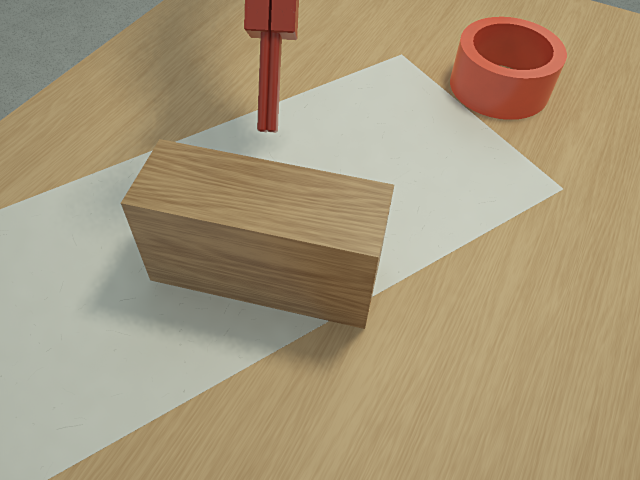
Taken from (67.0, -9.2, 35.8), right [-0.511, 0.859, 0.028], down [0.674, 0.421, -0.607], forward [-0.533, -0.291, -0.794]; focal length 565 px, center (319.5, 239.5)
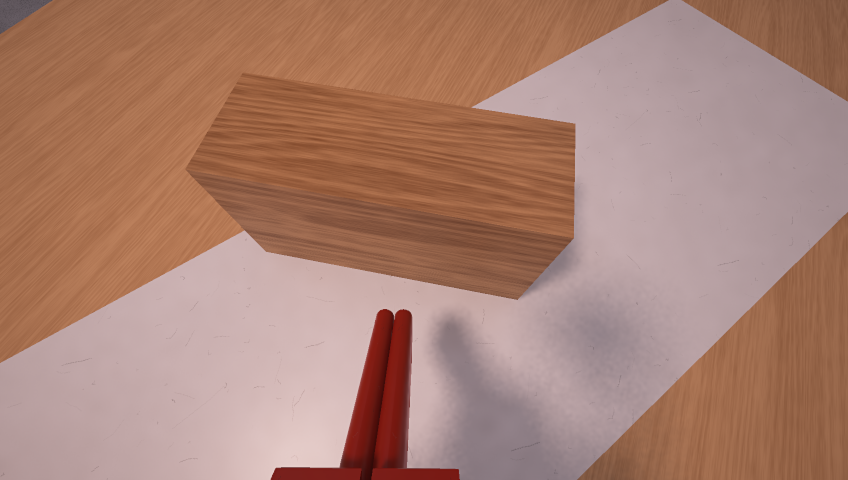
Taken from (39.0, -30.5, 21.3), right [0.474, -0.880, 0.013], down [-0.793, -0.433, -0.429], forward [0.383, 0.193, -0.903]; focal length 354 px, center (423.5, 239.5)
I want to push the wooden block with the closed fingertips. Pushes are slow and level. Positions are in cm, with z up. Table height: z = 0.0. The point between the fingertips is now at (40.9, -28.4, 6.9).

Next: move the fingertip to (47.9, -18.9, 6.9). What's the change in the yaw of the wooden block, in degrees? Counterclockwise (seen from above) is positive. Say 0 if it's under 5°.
-31

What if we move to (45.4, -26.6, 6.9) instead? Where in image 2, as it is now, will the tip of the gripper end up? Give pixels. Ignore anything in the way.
(411, 226)

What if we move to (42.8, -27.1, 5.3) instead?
(394, 291)

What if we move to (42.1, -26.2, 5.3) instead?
(369, 294)

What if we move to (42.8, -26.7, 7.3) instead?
(381, 272)

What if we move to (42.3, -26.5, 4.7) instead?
(378, 298)

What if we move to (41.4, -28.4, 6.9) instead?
(401, 323)

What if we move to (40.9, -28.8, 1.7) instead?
(408, 356)
